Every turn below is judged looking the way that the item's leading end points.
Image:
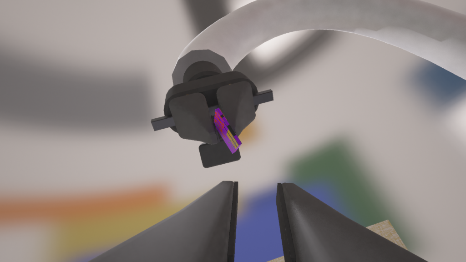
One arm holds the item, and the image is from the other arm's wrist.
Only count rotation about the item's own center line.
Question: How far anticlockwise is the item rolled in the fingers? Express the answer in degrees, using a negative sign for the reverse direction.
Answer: -17
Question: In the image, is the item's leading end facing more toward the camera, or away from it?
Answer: Toward
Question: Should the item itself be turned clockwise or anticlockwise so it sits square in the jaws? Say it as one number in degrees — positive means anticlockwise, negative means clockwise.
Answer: 17
